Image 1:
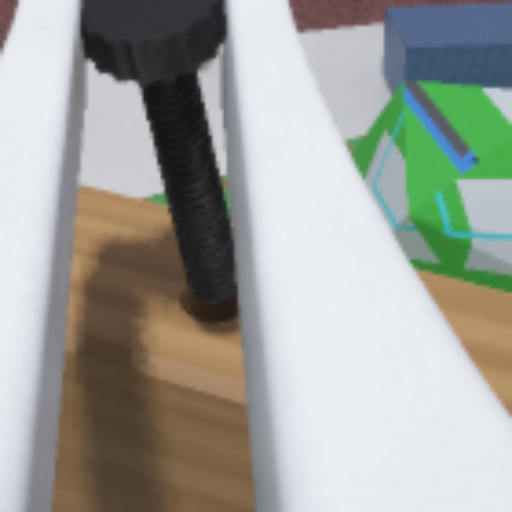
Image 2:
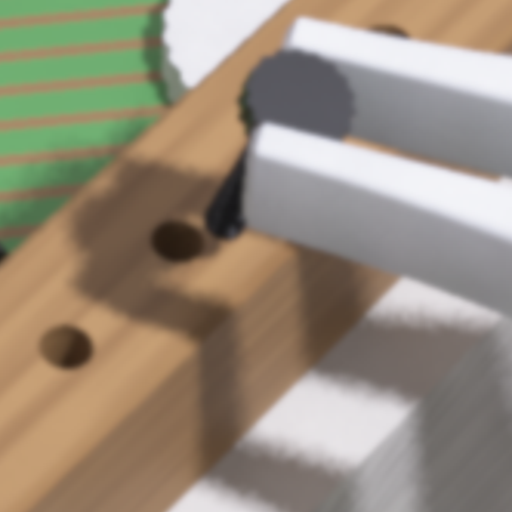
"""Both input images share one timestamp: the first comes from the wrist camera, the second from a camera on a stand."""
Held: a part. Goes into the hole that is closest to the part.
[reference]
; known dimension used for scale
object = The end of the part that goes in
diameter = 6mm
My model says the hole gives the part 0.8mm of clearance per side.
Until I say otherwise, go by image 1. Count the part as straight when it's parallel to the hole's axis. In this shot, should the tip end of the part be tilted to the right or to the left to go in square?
It should be tilted to the left.
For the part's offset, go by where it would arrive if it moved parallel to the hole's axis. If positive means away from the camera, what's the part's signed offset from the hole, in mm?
-6 mm
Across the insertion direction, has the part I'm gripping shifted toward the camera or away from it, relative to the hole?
It has shifted toward the camera.
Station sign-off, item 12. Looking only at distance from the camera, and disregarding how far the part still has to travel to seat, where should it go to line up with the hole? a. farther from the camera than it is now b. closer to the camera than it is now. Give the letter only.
a
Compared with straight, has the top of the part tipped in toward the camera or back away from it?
It has tipped 15 degrees in toward the camera.
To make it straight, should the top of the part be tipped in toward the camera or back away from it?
It should be tipped 15 degrees back away from the camera.
